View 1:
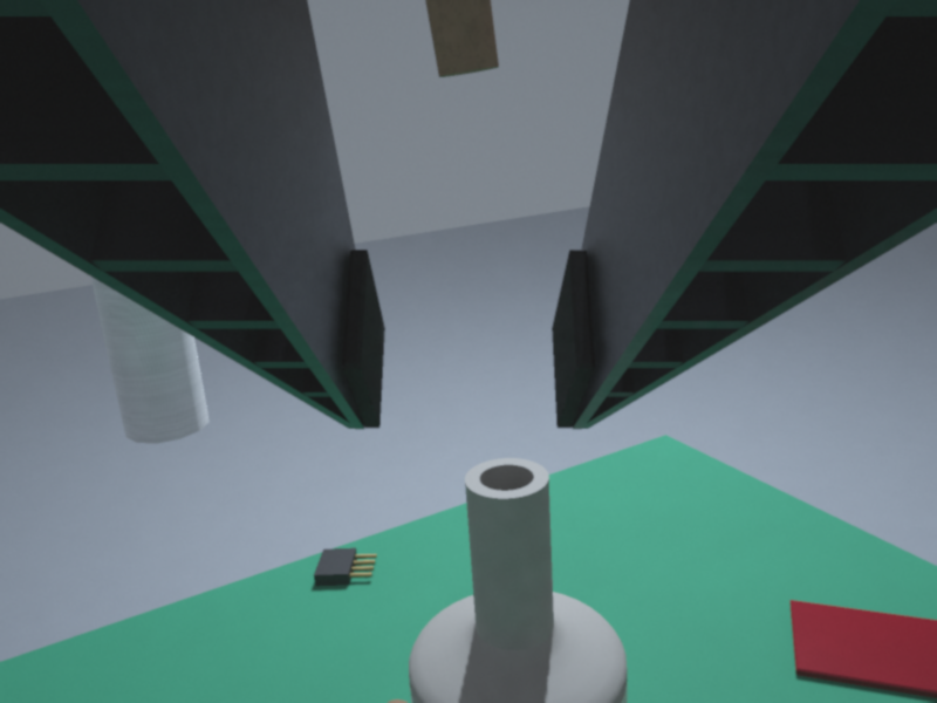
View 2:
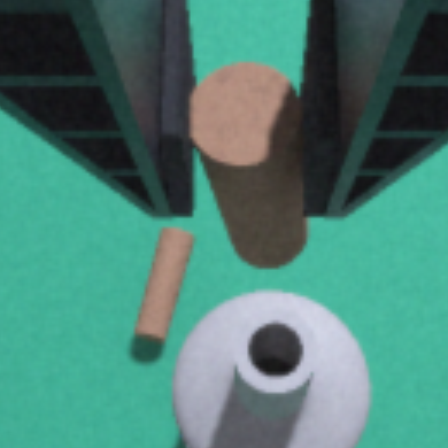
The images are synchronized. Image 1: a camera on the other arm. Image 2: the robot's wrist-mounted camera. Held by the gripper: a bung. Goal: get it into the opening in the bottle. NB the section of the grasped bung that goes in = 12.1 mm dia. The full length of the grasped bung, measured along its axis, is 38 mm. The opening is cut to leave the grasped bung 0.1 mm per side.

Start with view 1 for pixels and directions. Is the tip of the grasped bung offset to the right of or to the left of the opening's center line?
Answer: left

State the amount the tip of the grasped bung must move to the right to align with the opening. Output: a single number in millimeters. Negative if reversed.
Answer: 2.9

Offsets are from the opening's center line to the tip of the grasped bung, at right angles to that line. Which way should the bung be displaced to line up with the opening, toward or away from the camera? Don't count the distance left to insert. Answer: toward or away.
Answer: away

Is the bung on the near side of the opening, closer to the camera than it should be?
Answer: Yes

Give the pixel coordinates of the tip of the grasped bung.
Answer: (468, 72)

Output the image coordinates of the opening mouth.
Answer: (506, 477)

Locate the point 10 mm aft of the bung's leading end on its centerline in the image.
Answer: (460, 15)

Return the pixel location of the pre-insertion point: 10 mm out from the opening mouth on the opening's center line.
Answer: (504, 436)

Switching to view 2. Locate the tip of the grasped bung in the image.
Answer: (268, 231)

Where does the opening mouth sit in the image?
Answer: (275, 350)

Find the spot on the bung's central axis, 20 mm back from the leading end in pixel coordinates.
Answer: (257, 177)

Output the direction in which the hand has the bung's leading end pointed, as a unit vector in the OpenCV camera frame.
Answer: [0.09, 0.45, 0.89]

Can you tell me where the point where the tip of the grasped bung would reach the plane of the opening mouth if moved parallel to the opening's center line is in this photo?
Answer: (261, 353)

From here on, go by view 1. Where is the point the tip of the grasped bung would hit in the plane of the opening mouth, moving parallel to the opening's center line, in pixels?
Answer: (493, 480)

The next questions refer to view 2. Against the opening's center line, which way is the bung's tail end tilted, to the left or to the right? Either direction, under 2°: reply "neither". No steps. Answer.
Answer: left
